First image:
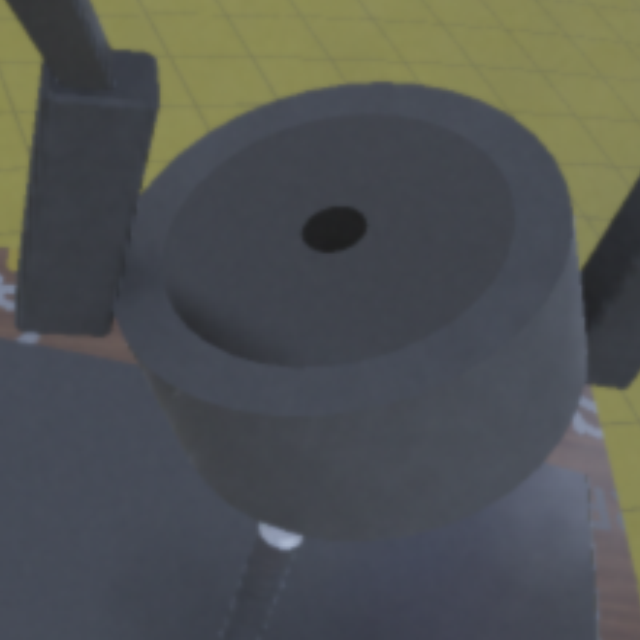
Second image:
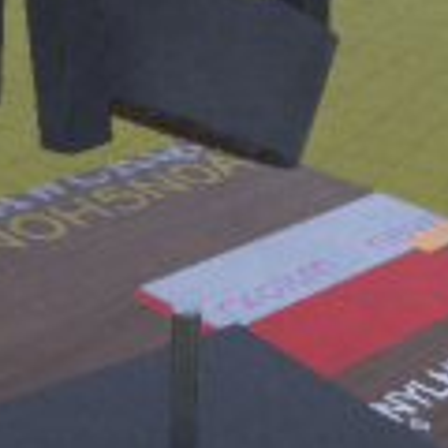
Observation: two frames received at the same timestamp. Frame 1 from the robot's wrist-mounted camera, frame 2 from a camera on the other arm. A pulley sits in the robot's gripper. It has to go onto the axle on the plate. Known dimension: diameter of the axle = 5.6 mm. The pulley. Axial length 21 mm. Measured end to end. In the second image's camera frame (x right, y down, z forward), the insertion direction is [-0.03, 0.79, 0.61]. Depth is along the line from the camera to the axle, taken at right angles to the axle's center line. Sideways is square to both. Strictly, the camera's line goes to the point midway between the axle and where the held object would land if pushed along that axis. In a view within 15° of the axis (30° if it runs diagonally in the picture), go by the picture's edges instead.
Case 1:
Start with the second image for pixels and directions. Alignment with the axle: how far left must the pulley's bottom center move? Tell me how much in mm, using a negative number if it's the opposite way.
-3.8

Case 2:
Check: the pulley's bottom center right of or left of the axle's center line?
left

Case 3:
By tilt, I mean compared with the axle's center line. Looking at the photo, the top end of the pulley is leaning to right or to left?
right

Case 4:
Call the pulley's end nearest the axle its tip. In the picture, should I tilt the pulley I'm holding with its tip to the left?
No

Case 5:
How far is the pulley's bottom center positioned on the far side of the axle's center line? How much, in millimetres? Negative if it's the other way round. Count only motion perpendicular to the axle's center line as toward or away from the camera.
0.2

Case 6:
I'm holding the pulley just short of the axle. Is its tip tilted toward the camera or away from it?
Toward the camera.

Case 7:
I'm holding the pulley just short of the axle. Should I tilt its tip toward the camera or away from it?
Away from the camera.

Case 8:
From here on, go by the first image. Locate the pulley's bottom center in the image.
(376, 367)

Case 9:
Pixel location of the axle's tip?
(282, 526)

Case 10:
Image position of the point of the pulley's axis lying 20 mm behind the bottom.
(336, 236)

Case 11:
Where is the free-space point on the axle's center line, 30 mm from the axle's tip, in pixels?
(346, 360)

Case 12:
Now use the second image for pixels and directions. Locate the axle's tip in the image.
(187, 304)

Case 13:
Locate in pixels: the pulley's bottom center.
(171, 129)

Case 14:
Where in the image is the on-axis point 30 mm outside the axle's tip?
(193, 143)

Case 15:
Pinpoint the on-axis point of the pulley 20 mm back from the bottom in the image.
(208, 7)

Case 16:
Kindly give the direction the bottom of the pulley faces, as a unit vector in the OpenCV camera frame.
[-0.30, 0.92, 0.24]

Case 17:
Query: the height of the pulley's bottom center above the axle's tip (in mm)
32.2 mm

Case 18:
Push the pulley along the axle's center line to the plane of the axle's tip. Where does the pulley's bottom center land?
(166, 302)

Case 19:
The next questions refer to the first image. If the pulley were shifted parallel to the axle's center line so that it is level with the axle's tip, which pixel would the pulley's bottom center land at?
(303, 546)
